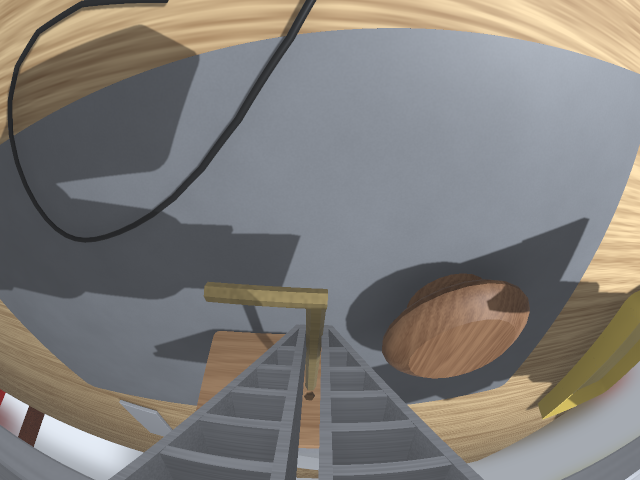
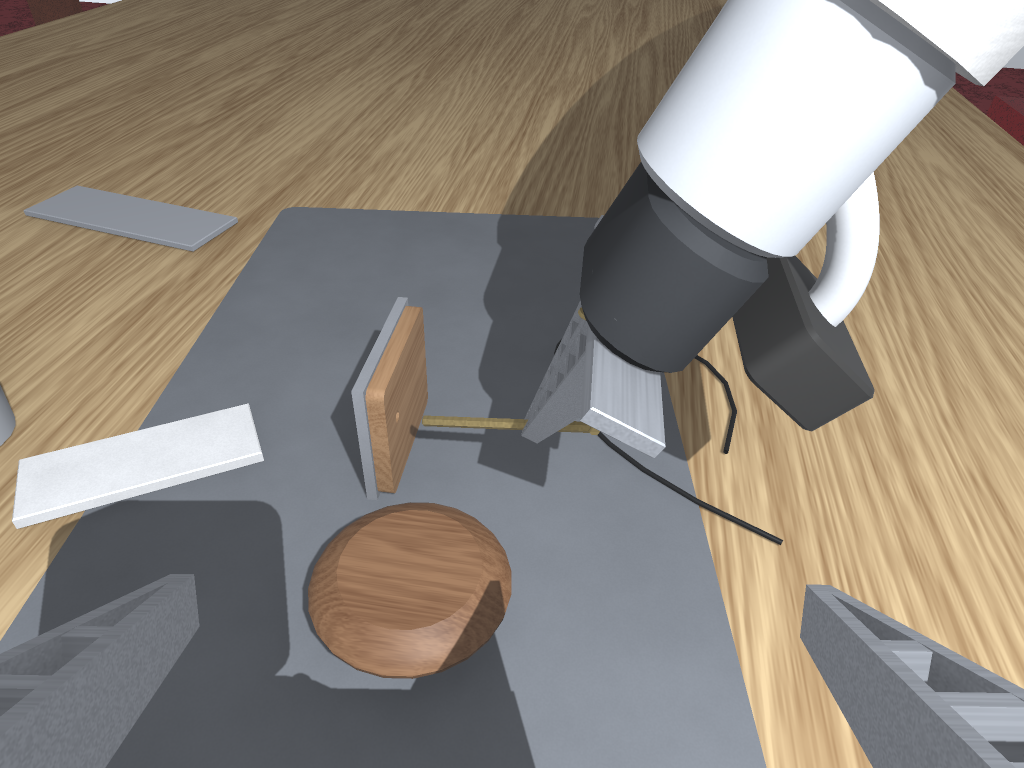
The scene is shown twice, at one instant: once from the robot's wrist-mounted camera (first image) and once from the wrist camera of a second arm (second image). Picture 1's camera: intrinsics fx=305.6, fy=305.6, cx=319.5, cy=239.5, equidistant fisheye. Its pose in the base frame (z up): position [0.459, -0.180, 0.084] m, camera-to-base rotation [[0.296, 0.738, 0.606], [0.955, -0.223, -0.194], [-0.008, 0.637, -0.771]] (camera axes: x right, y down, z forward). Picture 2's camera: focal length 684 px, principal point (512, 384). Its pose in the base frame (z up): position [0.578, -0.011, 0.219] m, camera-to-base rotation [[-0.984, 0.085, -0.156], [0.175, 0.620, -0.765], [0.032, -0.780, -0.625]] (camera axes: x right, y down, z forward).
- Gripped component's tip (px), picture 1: (310, 386)
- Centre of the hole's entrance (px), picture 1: (309, 395)
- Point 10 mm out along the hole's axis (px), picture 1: (308, 387)
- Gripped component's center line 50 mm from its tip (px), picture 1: (314, 336)
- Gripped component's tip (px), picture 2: (423, 420)
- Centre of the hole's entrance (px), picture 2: (397, 416)
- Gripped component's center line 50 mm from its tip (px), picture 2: (546, 425)
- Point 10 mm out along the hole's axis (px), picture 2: (421, 419)
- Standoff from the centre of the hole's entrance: 11 mm
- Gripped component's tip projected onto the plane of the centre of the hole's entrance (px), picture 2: (396, 417)
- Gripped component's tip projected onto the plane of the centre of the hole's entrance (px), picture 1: (311, 395)

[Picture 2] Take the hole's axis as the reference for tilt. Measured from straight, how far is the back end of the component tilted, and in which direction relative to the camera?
7°, toward the camera

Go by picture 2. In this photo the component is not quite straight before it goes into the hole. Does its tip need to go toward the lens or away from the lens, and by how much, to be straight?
Toward the lens, 7°

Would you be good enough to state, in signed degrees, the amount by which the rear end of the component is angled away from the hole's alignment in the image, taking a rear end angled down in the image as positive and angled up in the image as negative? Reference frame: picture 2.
-4°

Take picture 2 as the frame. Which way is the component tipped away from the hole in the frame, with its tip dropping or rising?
dropping

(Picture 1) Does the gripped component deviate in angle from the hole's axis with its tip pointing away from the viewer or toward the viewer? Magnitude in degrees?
Away, 8 degrees

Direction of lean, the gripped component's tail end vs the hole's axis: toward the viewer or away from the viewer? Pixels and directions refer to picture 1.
Toward
